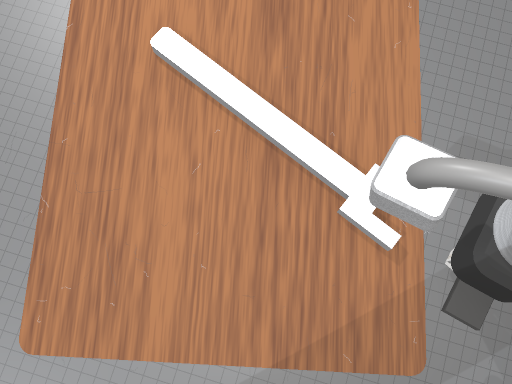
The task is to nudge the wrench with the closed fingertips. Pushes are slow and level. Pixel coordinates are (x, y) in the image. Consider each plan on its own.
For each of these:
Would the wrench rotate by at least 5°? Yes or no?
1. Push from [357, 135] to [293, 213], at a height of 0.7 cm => Yes
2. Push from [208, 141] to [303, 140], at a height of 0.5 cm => No
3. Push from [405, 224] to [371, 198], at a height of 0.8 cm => No
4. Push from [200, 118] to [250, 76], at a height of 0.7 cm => Yes
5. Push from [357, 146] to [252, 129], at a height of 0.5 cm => No
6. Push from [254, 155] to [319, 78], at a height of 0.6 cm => Yes
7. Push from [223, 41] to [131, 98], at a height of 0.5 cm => Yes
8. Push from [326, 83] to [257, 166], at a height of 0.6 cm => Yes
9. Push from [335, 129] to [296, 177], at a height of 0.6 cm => Yes
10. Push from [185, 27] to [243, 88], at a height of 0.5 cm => No
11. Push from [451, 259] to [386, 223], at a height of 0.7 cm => No
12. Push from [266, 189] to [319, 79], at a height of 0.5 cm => Yes
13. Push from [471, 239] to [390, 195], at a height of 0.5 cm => No
